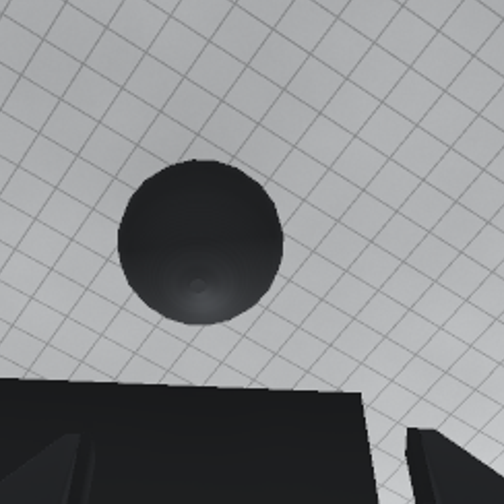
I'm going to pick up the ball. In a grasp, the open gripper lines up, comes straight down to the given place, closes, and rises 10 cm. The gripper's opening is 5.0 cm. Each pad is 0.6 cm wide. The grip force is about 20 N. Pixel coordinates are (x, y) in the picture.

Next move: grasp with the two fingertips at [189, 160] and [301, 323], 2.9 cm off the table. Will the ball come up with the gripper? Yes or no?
No
